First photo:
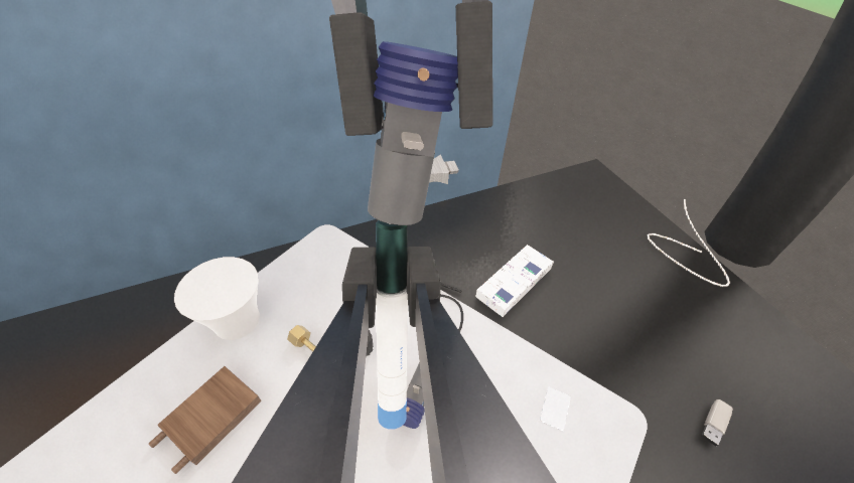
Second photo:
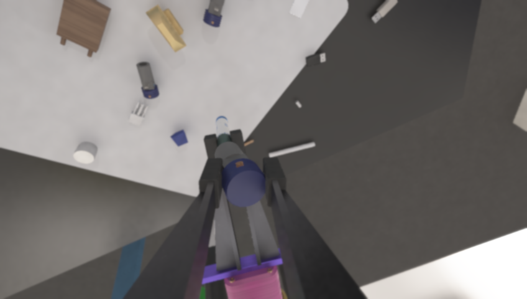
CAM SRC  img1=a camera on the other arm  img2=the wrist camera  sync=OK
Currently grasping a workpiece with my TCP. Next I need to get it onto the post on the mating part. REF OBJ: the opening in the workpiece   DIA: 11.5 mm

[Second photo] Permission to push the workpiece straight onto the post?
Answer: Not yet. Swing the workpiece's tail end 9 degrees left and 3 degrees to the near side, pivoting on its leading end. Shift the workpiece 1 mm left and 2 mm to the near side. Then push it straight on.

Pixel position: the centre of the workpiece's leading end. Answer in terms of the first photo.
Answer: (395, 213)

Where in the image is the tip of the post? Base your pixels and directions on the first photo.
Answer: (391, 221)

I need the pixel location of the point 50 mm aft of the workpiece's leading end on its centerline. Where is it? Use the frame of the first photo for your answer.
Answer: (420, 55)

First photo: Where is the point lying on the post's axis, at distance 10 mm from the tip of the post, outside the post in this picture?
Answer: (391, 194)

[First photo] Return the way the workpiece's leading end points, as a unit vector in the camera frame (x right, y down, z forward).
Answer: [-0.18, 0.87, 0.45]

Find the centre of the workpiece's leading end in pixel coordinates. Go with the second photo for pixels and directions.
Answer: (227, 153)

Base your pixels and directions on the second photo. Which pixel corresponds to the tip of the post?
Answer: (225, 150)

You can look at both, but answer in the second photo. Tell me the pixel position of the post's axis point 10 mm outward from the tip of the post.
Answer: (226, 155)

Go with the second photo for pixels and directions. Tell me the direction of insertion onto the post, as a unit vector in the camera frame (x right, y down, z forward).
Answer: [-0.18, -0.33, 0.93]

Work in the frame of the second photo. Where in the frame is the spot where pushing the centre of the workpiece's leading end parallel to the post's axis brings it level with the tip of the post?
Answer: (227, 152)

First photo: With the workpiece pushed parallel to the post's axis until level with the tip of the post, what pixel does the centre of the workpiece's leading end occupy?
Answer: (395, 223)

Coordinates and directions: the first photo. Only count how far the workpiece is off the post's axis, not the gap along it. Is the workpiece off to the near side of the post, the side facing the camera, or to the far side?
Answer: near

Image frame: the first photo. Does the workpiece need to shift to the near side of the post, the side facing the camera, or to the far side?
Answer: far
